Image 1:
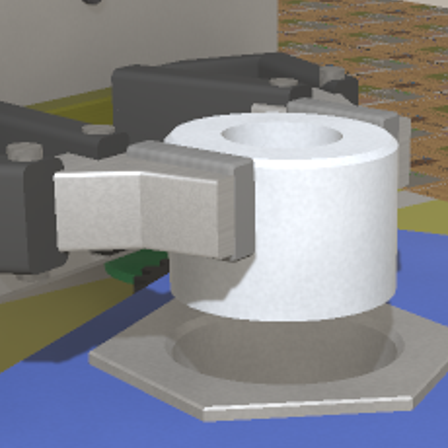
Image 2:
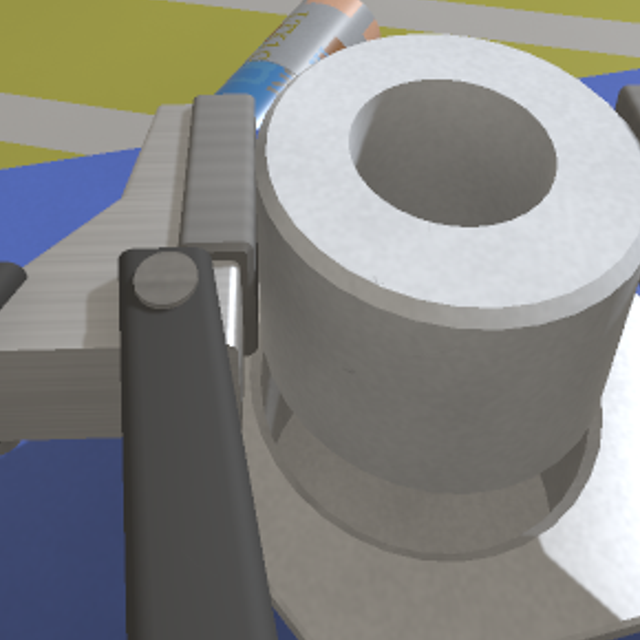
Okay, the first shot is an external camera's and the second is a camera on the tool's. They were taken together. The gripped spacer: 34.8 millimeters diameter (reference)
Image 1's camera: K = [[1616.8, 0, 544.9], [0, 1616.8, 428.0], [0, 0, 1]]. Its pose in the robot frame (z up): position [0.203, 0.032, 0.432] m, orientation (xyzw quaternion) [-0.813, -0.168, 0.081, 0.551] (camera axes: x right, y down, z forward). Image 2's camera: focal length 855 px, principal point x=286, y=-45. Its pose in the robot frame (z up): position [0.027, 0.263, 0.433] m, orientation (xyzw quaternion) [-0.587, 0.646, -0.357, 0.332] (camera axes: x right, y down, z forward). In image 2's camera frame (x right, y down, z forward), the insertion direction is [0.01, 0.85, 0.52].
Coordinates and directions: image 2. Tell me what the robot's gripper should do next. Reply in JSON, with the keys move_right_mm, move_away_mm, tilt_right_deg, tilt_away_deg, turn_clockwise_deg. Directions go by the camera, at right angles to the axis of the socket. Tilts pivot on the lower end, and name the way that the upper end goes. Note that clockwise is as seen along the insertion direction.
{"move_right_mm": -0.1, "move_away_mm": 0.1, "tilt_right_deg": 0, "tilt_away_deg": 0, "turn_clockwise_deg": 0}
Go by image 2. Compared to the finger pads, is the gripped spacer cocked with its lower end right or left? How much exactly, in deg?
0 deg
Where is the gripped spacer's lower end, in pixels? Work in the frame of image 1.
x=284, y=285
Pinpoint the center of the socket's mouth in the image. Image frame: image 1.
x=285, y=342
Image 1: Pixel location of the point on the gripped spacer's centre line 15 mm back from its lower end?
x=283, y=191
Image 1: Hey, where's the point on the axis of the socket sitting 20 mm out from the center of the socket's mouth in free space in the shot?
x=284, y=219
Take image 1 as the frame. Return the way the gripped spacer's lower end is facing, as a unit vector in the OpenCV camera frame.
[-0.05, 0.92, 0.38]
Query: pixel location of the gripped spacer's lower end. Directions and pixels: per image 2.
x=429, y=314
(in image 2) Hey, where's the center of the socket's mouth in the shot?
x=421, y=367
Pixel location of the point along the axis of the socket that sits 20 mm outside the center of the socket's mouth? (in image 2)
x=437, y=243
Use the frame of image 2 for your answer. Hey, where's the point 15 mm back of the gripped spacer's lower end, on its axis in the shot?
x=442, y=214
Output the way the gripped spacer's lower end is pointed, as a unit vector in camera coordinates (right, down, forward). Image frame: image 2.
[0.01, 0.85, 0.53]
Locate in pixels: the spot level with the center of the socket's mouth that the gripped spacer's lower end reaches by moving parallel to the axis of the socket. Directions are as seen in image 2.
x=422, y=369
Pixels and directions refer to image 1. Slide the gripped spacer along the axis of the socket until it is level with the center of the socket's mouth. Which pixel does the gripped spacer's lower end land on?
x=284, y=342
